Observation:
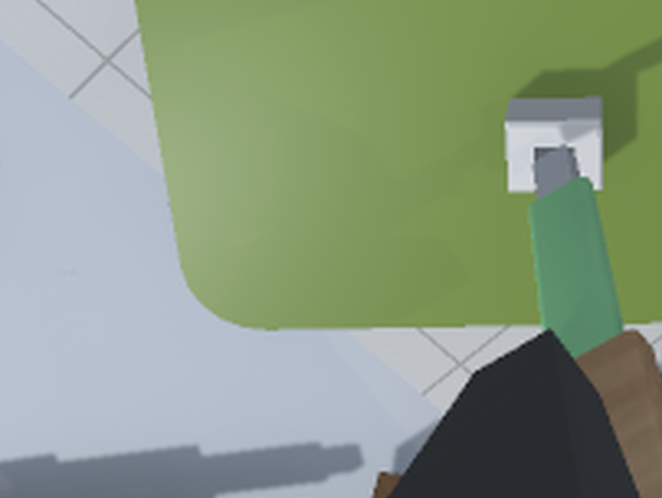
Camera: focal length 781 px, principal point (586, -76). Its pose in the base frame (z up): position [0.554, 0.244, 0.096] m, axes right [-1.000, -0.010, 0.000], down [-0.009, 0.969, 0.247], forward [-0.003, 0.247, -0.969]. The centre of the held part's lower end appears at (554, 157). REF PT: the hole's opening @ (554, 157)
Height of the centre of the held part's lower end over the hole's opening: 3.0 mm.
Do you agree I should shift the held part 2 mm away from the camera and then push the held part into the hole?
Not yet. Tilt the held part's back end 10 degrees left and 11 degrees toward the camera, pivoting on its tip. Turn it 31 degrees clockwise, as seen from its back end. Then make that move, and guide it straight in.
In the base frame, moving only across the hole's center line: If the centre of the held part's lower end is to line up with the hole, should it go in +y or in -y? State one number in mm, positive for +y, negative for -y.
2
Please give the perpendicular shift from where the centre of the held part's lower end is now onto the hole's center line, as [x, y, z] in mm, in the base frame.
[0.1, 1.8, 0.0]
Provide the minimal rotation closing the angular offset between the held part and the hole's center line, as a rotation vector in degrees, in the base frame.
[12, 9, 0]
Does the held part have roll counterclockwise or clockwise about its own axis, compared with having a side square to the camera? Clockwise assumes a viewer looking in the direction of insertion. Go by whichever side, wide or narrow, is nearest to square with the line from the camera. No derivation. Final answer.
counterclockwise
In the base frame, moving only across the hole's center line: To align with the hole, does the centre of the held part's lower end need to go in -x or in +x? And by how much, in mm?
0 mm
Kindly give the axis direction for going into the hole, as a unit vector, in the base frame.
[0.00, 0.00, -1.00]
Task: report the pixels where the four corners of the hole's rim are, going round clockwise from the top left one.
(533, 147), (575, 146), (575, 167), (534, 168)
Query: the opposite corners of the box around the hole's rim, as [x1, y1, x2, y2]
[533, 146, 575, 168]
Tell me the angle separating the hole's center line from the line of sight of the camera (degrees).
31 degrees
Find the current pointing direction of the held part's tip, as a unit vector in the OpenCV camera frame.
[-0.15, -0.43, 0.89]
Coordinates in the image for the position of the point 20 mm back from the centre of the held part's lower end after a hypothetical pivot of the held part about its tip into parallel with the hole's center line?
(544, 280)
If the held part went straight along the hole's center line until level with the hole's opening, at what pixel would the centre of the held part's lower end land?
(555, 143)
